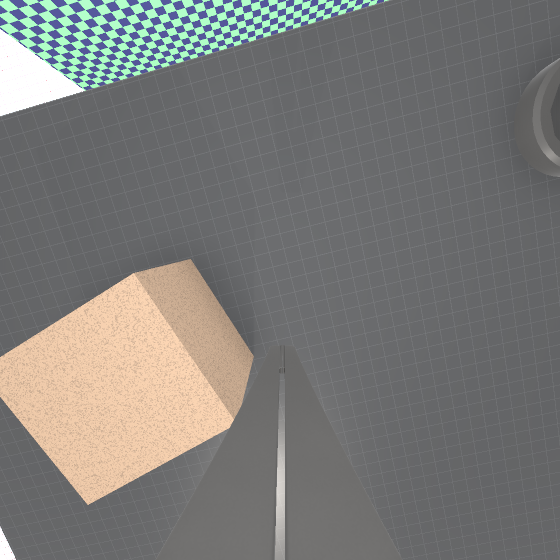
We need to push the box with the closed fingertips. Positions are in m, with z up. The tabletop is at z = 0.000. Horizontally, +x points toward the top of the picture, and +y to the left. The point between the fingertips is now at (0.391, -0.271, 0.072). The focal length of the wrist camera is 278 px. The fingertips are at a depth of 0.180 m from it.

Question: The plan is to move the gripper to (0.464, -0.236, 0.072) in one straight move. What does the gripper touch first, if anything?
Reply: Nothing
